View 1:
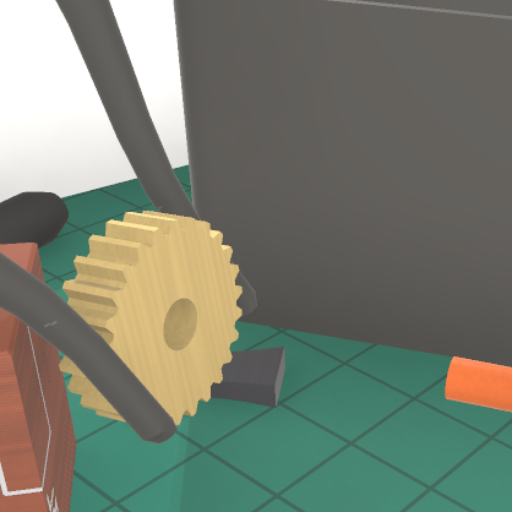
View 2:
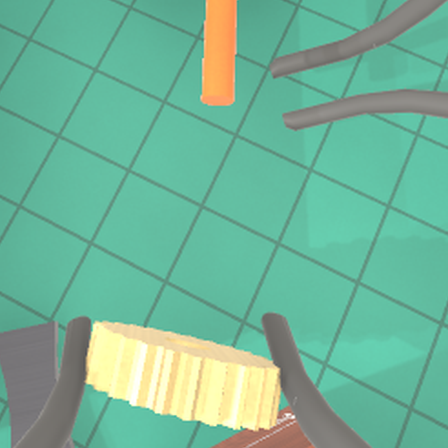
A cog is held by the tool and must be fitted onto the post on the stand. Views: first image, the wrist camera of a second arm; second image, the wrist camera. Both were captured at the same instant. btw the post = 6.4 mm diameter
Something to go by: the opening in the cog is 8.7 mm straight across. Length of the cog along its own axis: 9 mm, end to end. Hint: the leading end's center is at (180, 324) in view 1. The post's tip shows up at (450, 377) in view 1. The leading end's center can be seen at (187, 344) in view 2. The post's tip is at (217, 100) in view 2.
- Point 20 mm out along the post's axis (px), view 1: (323, 352)
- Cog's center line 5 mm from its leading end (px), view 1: (155, 319)
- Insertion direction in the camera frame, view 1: [0.96, 0.18, -0.20]
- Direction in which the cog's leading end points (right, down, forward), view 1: [0.92, 0.17, -0.36]
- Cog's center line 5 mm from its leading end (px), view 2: (182, 372)
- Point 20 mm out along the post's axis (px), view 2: (213, 200)
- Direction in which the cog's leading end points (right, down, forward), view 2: [0.21, -0.95, 0.22]
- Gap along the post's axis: 46.1 mm
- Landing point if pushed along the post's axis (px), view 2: (199, 103)
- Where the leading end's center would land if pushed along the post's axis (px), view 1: (455, 378)
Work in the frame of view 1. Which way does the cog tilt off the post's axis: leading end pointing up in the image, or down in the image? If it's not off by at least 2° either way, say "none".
none
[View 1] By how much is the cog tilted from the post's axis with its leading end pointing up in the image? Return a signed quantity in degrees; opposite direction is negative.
-1
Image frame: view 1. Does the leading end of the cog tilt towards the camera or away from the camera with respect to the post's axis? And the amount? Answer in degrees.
Towards, 9°
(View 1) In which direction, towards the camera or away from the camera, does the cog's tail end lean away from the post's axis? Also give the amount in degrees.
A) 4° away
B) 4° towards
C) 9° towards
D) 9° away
D
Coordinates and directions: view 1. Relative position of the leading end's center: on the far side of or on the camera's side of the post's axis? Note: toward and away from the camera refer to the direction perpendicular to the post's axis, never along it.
Far side
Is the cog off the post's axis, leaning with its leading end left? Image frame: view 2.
No
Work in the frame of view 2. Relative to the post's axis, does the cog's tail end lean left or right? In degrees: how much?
Left, 8°
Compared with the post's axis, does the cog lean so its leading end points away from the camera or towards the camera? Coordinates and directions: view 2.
Towards
